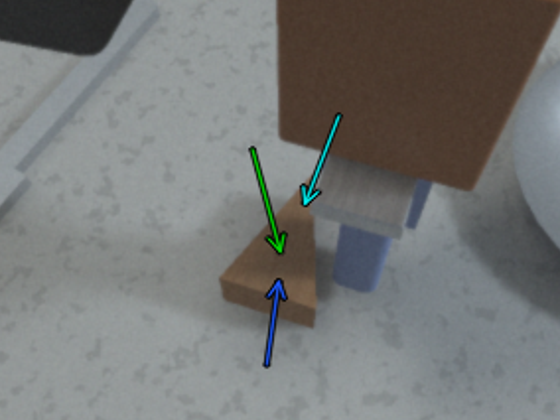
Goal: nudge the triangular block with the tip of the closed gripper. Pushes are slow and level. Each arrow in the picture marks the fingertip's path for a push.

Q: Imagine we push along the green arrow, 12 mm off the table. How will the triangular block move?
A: It slides, and turns clockwise by about 15° (seen from above).
